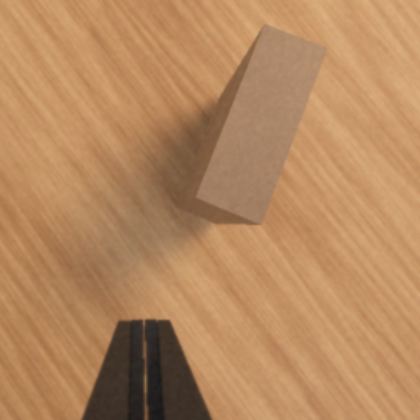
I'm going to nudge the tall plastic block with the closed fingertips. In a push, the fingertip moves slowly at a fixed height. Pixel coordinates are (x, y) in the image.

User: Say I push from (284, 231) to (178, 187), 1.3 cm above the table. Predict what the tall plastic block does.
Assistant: It slides, and turns clockwise by about 45° (seen from above).
